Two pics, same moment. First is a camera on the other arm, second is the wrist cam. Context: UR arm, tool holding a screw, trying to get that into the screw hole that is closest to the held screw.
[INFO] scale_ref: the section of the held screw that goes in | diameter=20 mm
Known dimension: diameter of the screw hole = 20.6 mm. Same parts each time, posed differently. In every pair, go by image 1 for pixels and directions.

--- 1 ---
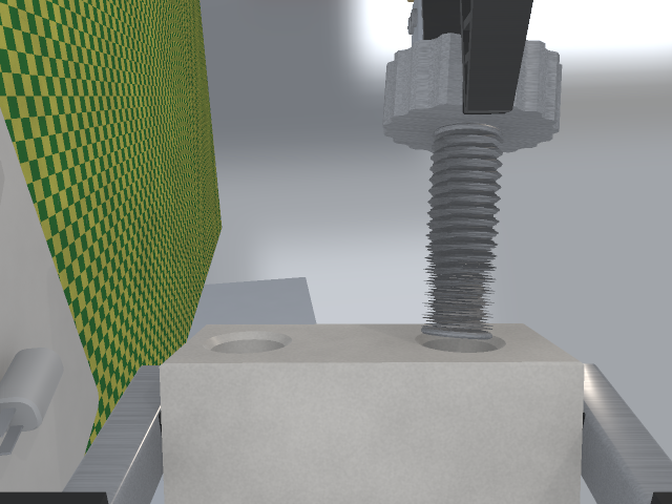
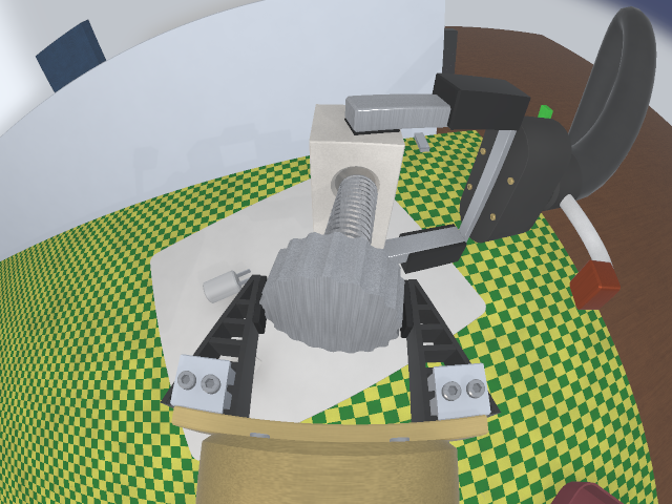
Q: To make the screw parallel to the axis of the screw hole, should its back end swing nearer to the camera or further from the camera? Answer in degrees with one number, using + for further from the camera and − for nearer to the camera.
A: -10
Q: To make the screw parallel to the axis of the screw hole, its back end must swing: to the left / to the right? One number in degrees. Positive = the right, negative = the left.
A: -2
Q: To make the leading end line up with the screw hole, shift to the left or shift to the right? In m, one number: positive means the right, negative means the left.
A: 0.0009
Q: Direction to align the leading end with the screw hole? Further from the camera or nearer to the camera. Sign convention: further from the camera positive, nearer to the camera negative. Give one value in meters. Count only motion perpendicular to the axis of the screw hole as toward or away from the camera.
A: 0.0019
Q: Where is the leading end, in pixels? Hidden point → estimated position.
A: (456, 335)
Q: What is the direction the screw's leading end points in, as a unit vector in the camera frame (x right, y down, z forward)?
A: [-0.07, 0.99, -0.07]
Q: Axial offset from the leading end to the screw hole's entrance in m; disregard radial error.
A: 0.0018 m

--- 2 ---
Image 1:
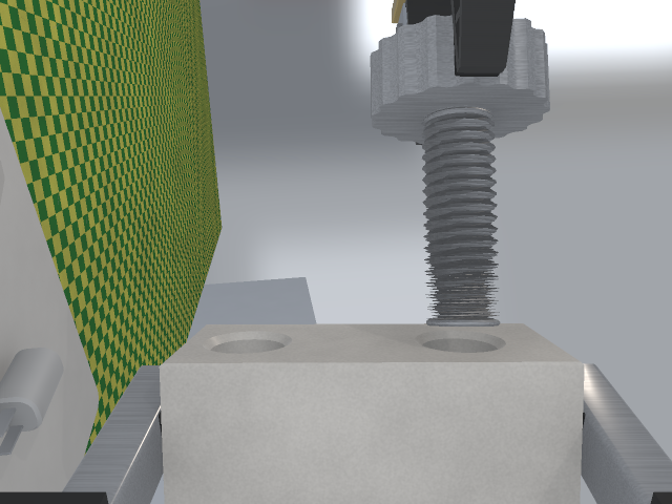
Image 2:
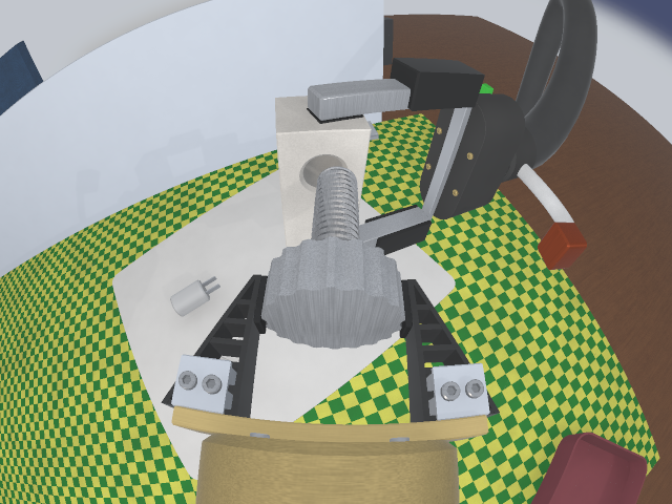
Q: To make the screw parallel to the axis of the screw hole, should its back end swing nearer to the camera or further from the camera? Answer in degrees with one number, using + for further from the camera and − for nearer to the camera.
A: -11
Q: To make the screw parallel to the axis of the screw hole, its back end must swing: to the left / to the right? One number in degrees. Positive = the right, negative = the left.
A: 2
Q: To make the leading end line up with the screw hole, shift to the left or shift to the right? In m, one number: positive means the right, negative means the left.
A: -0.0008
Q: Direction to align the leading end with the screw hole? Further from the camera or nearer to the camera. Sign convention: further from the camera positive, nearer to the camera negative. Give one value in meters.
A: 0.0057
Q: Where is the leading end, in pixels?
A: (462, 325)
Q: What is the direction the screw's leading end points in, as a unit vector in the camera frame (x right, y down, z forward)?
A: [0.00, 0.99, -0.10]
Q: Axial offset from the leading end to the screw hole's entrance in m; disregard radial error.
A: 0.0055 m

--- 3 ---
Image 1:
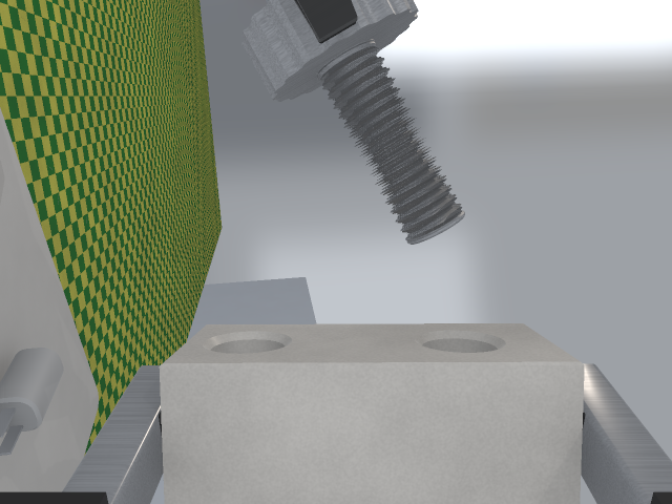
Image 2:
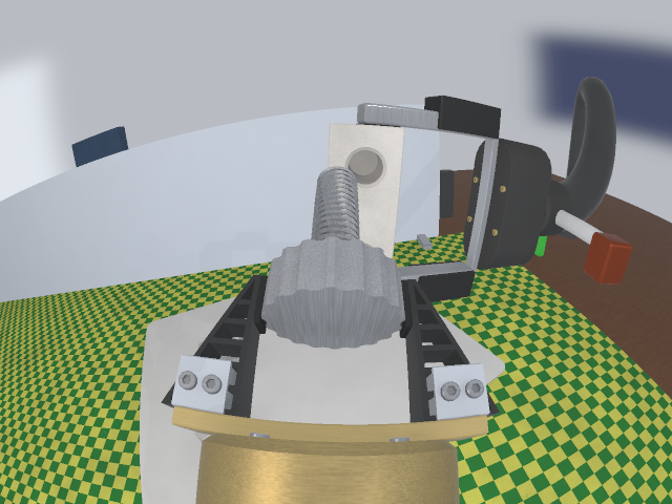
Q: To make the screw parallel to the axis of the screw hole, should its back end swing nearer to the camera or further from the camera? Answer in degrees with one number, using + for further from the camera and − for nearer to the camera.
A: 8
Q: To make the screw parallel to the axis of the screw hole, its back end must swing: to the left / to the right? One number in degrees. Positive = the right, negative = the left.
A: 28
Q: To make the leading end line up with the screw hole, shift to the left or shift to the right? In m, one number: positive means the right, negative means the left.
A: 0.0067
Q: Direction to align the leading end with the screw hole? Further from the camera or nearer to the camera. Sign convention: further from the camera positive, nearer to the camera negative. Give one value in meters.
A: -0.0142
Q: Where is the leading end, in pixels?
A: (436, 229)
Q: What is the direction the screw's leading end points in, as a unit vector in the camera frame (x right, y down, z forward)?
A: [0.49, 0.87, 0.11]
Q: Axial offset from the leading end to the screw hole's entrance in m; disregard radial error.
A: 0.0301 m
